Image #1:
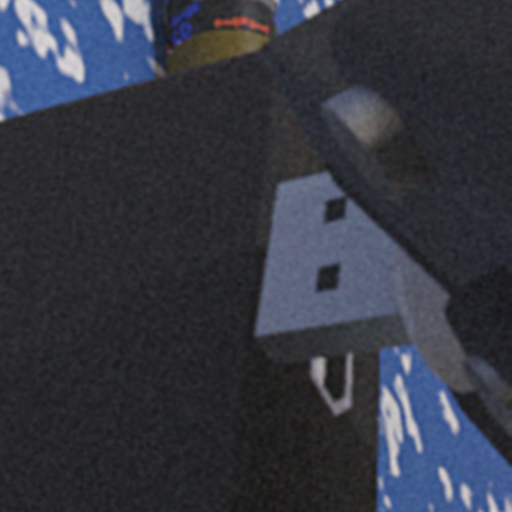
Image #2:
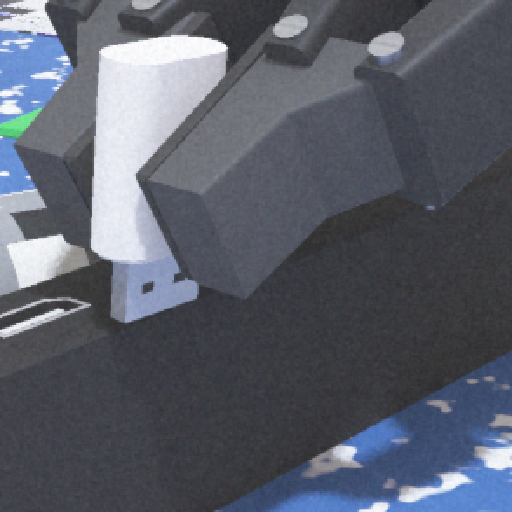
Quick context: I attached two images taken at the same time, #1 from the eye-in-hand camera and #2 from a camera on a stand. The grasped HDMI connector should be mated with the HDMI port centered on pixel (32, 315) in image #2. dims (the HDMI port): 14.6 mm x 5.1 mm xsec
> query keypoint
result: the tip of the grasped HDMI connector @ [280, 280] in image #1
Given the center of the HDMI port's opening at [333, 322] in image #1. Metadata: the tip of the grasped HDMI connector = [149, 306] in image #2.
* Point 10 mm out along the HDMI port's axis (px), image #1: [487, 301]
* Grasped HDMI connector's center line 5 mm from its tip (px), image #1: [360, 264]
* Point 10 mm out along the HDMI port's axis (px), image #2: [28, 245]
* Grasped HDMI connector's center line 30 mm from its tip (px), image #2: [162, 88]
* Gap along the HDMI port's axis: 2 mm
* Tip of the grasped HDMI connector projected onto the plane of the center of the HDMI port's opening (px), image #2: [149, 321]
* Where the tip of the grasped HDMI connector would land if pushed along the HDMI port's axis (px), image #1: [247, 285]
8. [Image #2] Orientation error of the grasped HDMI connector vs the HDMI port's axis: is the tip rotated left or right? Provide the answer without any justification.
Left
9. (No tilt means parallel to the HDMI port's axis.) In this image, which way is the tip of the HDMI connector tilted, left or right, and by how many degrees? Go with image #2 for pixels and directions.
Left, 4 degrees
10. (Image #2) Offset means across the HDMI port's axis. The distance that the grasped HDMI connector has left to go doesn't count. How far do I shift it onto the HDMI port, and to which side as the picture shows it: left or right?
16 mm to the left
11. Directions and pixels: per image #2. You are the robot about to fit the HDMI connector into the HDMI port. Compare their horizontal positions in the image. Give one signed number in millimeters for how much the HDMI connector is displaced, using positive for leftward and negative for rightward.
-16 mm
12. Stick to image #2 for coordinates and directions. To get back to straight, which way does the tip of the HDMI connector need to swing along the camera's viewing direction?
Toward the camera
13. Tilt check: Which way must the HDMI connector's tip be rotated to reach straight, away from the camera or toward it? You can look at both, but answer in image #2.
The tip must be rotated 2° toward the camera.
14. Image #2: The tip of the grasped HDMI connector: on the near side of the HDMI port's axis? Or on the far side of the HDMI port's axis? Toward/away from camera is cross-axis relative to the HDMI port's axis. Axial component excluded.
Near side
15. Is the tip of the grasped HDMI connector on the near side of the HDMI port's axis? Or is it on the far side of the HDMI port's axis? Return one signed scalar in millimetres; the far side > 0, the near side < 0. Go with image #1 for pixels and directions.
-16
